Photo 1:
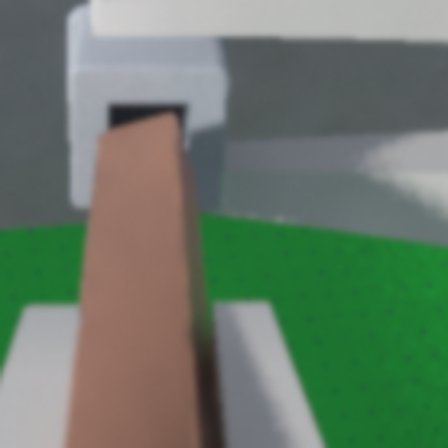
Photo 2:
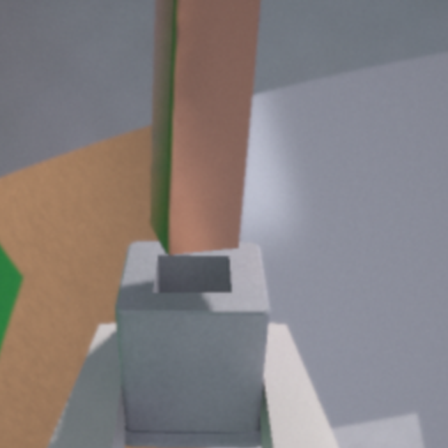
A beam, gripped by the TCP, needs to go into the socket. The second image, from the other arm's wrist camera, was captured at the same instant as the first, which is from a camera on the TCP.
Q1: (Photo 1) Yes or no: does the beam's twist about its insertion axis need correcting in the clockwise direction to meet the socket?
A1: Yes
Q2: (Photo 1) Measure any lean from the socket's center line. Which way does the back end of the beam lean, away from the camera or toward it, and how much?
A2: Toward the camera, 3 degrees.
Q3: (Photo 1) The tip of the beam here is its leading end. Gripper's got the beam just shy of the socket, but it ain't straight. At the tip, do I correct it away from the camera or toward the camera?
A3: Toward
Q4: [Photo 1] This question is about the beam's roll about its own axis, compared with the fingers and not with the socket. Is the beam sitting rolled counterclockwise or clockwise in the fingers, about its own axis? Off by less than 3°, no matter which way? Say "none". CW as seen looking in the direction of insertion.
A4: Counterclockwise
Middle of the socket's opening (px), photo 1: (148, 141)
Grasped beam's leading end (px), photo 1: (146, 159)
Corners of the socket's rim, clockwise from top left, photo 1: (107, 102), (190, 103), (187, 178), (107, 178)
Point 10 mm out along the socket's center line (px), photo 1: (148, 173)
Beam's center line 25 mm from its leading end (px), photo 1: (146, 247)
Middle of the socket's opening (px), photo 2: (193, 272)
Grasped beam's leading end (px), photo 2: (193, 234)
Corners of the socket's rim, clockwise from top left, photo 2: (157, 255), (229, 255), (232, 293), (152, 292)
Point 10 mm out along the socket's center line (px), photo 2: (193, 207)
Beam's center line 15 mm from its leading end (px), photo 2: (198, 128)
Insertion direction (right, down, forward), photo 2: [0.00, 0.79, 0.62]
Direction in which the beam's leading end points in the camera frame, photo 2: [-0.05, 0.79, 0.61]
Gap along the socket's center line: 6 mm
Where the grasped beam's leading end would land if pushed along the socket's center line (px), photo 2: (193, 272)
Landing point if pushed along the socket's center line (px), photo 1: (146, 141)
